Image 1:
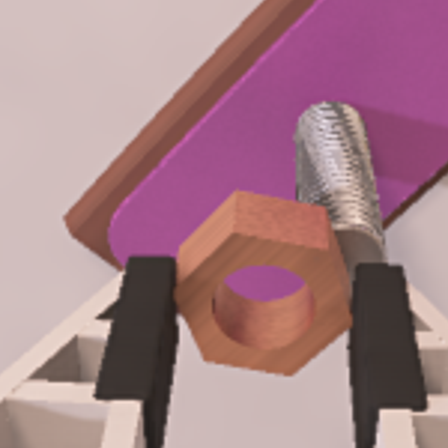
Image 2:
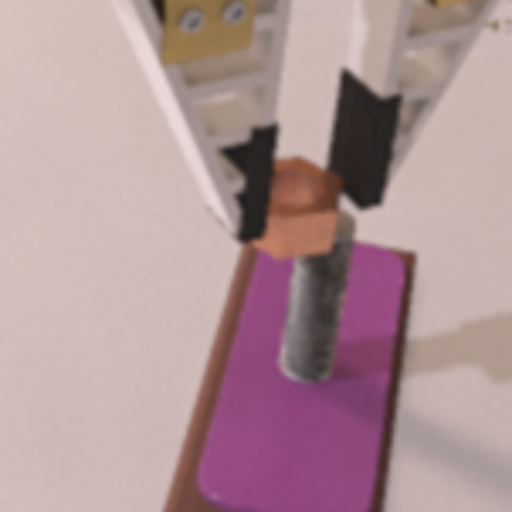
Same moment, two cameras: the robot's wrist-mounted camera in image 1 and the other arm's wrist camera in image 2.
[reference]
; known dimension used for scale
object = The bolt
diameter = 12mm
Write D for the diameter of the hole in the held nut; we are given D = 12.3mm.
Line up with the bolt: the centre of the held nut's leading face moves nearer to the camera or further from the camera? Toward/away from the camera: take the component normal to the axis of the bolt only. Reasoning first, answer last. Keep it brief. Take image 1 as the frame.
Image 1: leading end at (265, 261), bolt at (342, 264)
Image 2: leading end at (286, 227), bolt at (328, 220)
Let g be the gap along the axis, d the offset away from image 1's camera, and s the offset to the right in image 1
s ≈ -9.9 mm
In image 1 it looks -1.2 mm out along the axis: 0.54 g + 0.84 d + 0.06 s = -1.2
In image 2 it looks -2.7 mm out along the axis: 0.81 g - 0.43 d + 0.39 s = -2.7
Solving: g = 0.8 mm, d = -1.2 mm
Final answer: further
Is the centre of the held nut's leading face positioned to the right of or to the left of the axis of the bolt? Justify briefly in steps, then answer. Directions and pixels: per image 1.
Leading end at (265, 261), bolt at (342, 264)
Gap along the axis ≈ 0.9 mm
Pushed straight on, it lands at (265, 258)
Its miss has a component of 77.1 px to the left
Scale that way ≈ 7.78 px/mm
Offset = 77.1 / 7.78 = 9.9 mm
Final answer: left
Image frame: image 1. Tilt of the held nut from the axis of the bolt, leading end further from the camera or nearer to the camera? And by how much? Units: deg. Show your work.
If it were straight, the held nut would be seen about 33° from end-on
It's seen about 33° from end-on
Its tail end leans 33 - 33 = 0°
Final answer: 0°
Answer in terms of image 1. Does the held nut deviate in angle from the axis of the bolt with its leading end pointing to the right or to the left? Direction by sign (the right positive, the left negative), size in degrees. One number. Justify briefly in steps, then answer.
Leading end at (265, 261)
10 mm back along its center line: (263, 307)
If it were straight, that would be at (263, 306)
The difference has a component of 0.2 px to the right
At about 8.4 px/mm, that's 0.2 / 8.4 = 0.0 mm
Its tail end leans asin(0.0 / 10) = 0° that way
Final answer: 0
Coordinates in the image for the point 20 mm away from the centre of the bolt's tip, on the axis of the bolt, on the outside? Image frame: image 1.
(351, 360)
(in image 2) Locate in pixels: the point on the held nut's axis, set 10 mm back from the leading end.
(292, 187)
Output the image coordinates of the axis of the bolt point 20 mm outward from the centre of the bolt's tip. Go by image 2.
(341, 138)
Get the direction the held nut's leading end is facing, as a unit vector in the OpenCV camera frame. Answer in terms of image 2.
[-0.08, 0.79, 0.61]
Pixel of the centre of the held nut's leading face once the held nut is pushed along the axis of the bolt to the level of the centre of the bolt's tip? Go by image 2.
(286, 230)
